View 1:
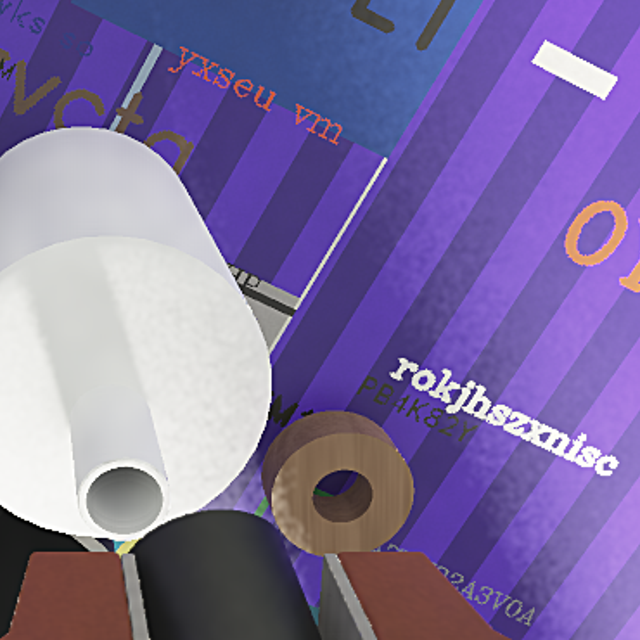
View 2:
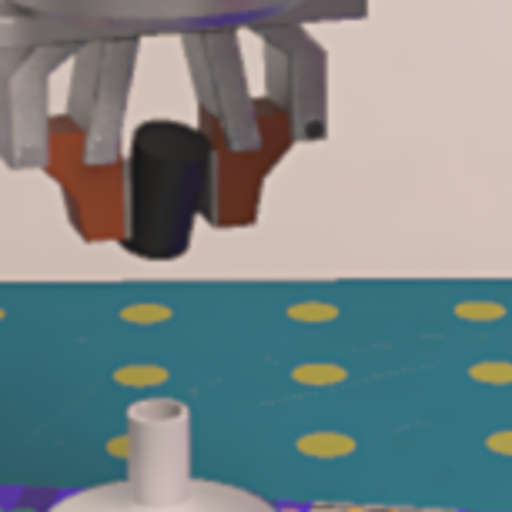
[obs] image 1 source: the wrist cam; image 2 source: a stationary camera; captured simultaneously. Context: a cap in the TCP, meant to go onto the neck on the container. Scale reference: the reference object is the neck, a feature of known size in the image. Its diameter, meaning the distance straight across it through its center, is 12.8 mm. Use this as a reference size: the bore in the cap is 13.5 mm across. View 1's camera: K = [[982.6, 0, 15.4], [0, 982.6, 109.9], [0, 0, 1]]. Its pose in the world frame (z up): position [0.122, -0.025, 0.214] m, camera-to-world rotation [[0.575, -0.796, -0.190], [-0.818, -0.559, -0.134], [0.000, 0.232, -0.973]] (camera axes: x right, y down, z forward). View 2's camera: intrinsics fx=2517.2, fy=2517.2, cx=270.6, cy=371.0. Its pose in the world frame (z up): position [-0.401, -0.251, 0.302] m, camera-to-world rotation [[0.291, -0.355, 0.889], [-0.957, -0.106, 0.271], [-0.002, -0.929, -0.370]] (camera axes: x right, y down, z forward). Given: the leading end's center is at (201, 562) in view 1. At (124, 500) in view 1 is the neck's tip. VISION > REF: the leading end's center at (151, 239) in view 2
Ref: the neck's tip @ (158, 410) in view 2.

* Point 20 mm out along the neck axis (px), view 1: (143, 608)
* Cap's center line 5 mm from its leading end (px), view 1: (215, 609)
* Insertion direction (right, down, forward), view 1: [0.00, -0.23, 0.97]
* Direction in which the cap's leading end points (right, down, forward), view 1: [-0.11, -0.51, 0.85]
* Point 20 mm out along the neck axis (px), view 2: (156, 322)
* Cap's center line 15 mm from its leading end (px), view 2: (163, 180)
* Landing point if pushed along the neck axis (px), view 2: (154, 381)
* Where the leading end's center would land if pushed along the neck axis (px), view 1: (155, 393)
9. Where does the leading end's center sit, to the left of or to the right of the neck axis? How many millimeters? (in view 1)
7.1 mm right
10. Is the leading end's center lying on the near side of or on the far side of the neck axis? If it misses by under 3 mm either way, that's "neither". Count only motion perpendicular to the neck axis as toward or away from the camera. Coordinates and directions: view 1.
Near side
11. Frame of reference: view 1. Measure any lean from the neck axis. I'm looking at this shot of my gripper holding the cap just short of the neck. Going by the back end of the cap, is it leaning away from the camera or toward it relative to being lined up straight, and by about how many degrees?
Away from the camera, 18°
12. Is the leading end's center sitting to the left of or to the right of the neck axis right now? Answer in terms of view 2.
Left
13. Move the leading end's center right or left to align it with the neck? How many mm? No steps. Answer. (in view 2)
0.7 mm right
